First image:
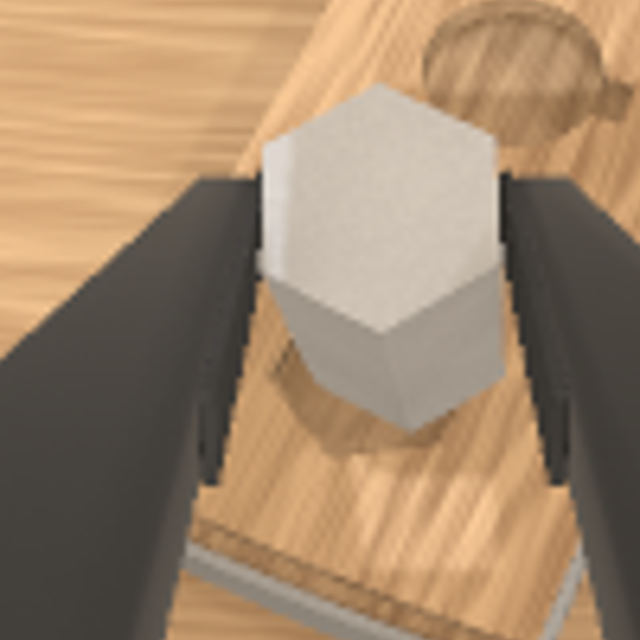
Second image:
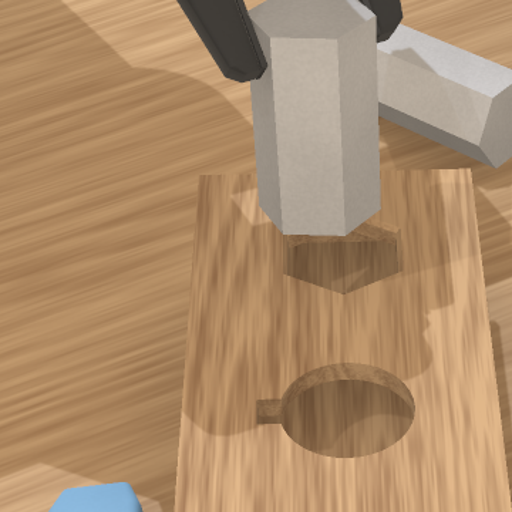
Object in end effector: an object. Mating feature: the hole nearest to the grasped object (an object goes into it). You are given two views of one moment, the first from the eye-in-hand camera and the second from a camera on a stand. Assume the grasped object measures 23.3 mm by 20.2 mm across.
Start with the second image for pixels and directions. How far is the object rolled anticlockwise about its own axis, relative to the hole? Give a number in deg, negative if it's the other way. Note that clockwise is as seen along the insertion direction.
+24

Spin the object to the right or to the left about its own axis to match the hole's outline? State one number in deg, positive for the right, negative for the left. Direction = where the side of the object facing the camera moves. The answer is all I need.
-24

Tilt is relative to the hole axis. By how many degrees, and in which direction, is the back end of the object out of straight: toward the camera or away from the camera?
7°, away from the camera

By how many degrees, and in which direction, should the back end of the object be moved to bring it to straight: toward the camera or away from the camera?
7°, toward the camera

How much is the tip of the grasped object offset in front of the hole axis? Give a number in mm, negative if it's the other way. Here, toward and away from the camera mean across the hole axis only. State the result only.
+0.5
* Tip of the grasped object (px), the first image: (409, 331)
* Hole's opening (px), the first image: (376, 360)
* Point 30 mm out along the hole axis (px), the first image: (364, 248)
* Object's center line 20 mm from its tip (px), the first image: (395, 275)
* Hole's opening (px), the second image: (342, 250)
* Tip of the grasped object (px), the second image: (319, 207)
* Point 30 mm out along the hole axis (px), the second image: (338, 122)
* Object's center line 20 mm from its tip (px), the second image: (315, 113)
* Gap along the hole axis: 11.1 mm
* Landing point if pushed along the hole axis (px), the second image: (321, 252)
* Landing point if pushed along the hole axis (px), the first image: (411, 368)

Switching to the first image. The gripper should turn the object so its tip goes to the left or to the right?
So the tip goes to the left.

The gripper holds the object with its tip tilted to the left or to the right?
The tip is tilted to the right.
